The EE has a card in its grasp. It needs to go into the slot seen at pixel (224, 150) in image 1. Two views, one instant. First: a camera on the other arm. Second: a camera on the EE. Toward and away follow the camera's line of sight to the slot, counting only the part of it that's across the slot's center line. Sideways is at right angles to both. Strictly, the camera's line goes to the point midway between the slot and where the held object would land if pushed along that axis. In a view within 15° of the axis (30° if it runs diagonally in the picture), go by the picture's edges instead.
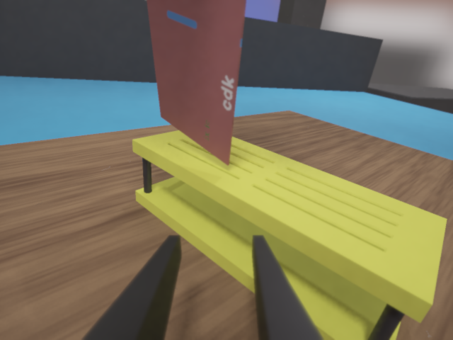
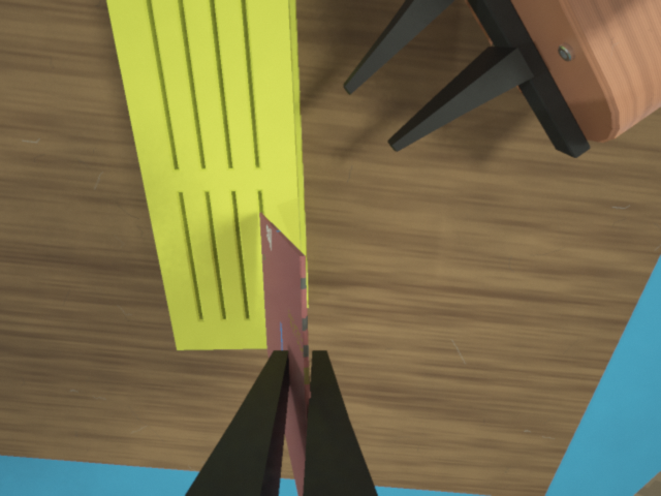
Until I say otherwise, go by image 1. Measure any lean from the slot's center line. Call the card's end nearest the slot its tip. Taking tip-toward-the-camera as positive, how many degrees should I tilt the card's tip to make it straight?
17 degrees

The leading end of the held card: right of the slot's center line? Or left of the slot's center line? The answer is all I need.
left

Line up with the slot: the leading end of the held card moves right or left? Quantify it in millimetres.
18 mm right

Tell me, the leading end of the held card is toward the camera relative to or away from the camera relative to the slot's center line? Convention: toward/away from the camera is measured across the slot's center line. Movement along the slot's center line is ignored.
toward

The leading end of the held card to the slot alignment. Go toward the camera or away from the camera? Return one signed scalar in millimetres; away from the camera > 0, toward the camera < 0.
10

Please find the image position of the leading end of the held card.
(191, 139)

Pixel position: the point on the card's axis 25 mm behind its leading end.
(190, 95)

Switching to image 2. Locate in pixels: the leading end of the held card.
(264, 283)

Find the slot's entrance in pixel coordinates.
(215, 260)

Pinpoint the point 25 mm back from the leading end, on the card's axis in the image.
(271, 303)

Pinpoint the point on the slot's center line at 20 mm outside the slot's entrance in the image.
(200, 282)

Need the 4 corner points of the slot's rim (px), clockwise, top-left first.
(204, 194), (208, 194), (225, 318), (222, 318)

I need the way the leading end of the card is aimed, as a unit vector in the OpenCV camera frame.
[-0.23, -0.18, 0.96]

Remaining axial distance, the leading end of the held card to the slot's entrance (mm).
9 mm

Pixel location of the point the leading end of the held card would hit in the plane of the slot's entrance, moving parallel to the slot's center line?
(267, 273)

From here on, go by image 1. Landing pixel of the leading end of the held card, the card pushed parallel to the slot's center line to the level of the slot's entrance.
(191, 154)
